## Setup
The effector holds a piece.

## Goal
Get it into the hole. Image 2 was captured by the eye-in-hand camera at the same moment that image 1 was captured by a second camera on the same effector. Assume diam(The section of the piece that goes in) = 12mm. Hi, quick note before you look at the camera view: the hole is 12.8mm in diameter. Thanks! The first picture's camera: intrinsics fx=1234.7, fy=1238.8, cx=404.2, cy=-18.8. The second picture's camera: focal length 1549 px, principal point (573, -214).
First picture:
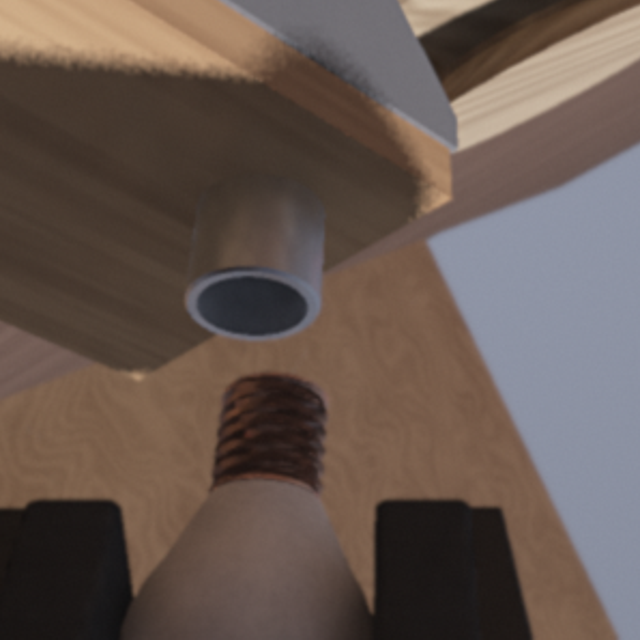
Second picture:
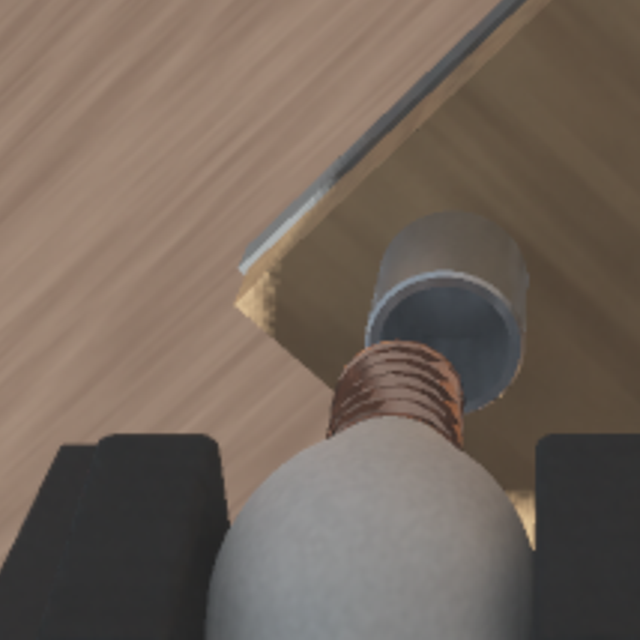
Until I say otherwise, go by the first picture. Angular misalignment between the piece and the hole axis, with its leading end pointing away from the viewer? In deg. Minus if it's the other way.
+1

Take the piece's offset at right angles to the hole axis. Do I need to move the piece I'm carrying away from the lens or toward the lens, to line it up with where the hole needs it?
I need to move it toward the lens.

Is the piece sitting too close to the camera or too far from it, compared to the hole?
Too far

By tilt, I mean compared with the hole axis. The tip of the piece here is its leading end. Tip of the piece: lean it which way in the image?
Left

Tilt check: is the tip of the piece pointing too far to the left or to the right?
right

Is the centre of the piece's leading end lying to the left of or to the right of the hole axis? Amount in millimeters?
3.5 mm right

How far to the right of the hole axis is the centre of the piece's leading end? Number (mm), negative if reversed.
+3.5
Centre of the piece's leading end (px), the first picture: (276, 396)
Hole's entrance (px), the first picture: (252, 307)
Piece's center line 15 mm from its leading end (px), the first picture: (261, 535)
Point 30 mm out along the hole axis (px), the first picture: (227, 580)
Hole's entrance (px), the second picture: (444, 346)
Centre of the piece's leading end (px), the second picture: (399, 395)
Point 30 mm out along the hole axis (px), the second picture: (418, 556)
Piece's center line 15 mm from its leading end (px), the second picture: (387, 504)
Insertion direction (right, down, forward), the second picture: [-0.01, -0.19, 0.98]
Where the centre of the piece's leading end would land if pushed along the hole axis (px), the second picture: (410, 334)
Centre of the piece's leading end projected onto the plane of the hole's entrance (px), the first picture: (282, 313)
